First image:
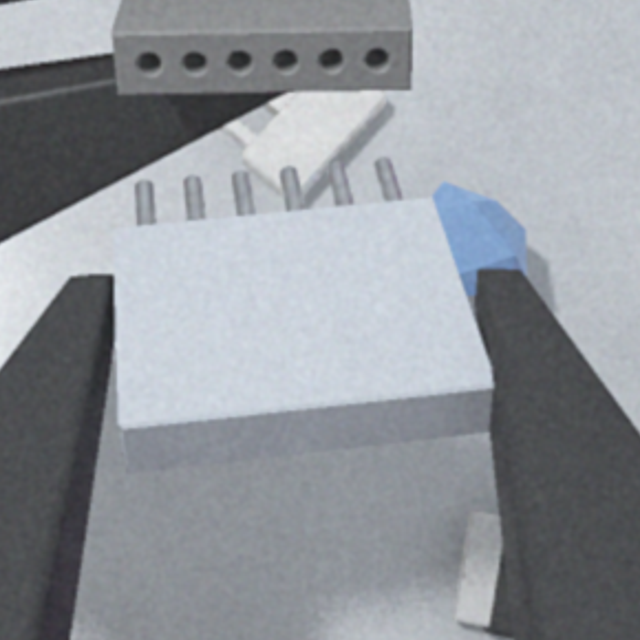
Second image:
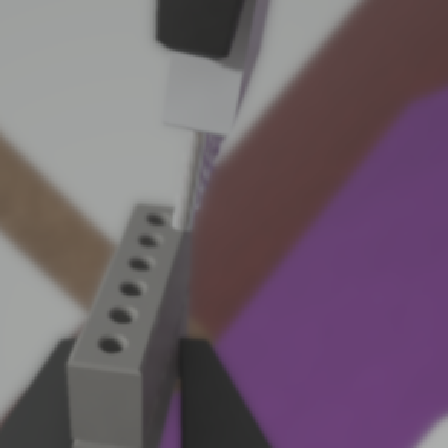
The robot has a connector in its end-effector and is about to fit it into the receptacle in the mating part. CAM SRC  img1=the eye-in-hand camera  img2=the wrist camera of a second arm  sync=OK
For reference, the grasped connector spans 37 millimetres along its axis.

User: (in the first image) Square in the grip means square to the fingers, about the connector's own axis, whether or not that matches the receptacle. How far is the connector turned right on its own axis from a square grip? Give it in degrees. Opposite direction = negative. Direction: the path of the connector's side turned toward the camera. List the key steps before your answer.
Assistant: Across its leading end, its midline runs from (137, 187) to (389, 163)
Square in the fingers, that would run from (137, 188) to (389, 163)
So it's rolled about 0°
Answer: 0
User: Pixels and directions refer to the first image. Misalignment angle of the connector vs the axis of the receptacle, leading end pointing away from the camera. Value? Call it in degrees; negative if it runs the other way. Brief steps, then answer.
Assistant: Leading end at (264, 175)
30 mm back along its center line: (300, 375)
If it were straight, that would be at (250, 353)
The difference has a component of 22.0 px farther from the camera
At about 8.95 px/mm, that's 22.0 / 8.95 = 2.5 mm
Its tail end leans asin(2.5 / 30) = 5° that way, so its leading end points closer to the camera
Answer: -5
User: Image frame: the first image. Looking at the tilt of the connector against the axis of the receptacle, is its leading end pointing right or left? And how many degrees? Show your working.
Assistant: Leading end at (264, 175)
30 mm back along its center line: (300, 375)
If it were straight, that would be at (250, 353)
The difference has a component of 52.2 px right
At about 11.48 px/mm, that's 52.2 / 11.48 = 4.5 mm
Its tail end leans asin(4.5 / 30) = 9° that way, so its leading end points left
Answer: Left, 9 degrees
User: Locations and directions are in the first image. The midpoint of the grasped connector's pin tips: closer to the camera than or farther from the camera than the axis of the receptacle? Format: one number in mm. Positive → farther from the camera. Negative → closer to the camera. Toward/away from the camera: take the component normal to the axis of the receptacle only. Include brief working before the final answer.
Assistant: The first image: leading end at (264, 175), receptacle at (263, 62)
The second image: leading end at (201, 178), receptacle at (137, 275)
Let g be the gap along the axis, d the offset away from the first image's camera, and s the offset to the right in the first image
s ≈ 1.2 mm
In the first image it looks 11.8 mm out along the axis: 0.44 g + 0.9 d - 0.01 s = 11.8
In the second image it looks 10.1 mm out along the axis: 0.82 g - 0.18 d + 0.54 s = 10.1
Solving: g = 13.0 mm, d = 6.8 mm
Answer: 6.8
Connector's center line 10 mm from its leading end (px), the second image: (217, 84)
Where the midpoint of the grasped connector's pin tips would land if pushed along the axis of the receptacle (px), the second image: (196, 280)
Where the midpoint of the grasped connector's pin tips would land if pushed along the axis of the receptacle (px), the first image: (269, 117)
